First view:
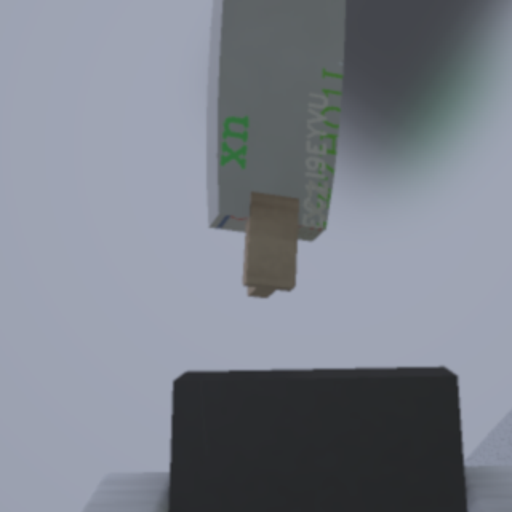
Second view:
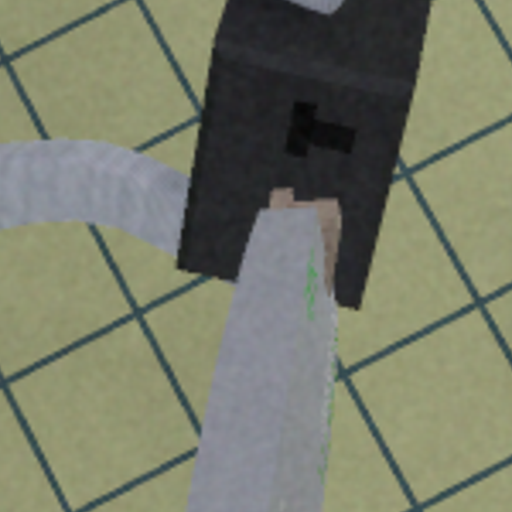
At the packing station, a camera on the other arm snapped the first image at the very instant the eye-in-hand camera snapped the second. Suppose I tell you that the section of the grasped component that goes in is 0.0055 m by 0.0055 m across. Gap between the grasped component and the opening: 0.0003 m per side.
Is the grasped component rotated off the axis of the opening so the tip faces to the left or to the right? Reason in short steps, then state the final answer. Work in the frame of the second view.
Tip at [308, 211]
30 mm back along its center line: [267, 455]
If it were straight, that would be at [253, 439]
The difference has a component of 17.3 px to the right
At about 13.01 px/mm, that's 17.3 / 13.01 = 1.3 mm
Its tail end leans asin(1.3 / 30) = 2° that way, so its tip points to the left
Answer: Left

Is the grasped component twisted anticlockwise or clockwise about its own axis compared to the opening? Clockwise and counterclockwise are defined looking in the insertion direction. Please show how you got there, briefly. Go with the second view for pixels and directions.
Across its tip, its midline runs from [277, 213] to [339, 208]
Matched to the opening, that would run from [277, 204] to [339, 217]
So it's rolled about 19° anticlockwise
Answer: Anticlockwise

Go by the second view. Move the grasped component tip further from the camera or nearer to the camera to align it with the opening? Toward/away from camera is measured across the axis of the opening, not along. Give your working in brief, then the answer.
The second view: tip at [308, 211], opening at [321, 134]
The first view: tip at [263, 291], opening at [252, 385]
Let g be the gap along the axis, d the offset away from the second view's camera, and s the offset to the right in the second view
s ≈ 0.5 mm
In the second view it looks 6.7 mm out along the axis: 0.57 g + 0.82 d = 6.7
In the first view it looks 9.9 mm out along the axis: 0.99 g + 0.01 d - 0.14 s = 9.9
Solving: g = 10.1 mm, d = 1.2 mm
Answer: Nearer

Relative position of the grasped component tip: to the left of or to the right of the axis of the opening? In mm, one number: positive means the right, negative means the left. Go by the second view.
0.5

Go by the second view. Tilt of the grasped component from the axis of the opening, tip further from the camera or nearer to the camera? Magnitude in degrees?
3° nearer

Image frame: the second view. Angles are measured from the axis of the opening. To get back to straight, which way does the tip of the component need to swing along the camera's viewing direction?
Away from the camera
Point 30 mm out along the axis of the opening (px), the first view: [253, 121]
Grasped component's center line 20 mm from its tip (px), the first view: [272, 125]
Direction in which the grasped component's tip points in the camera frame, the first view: [-0.03, 0.91, -0.41]
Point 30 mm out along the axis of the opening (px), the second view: [270, 343]
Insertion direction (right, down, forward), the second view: [0.19, -0.64, 0.74]
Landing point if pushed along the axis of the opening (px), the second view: [324, 146]
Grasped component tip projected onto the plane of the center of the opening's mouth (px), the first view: [263, 386]
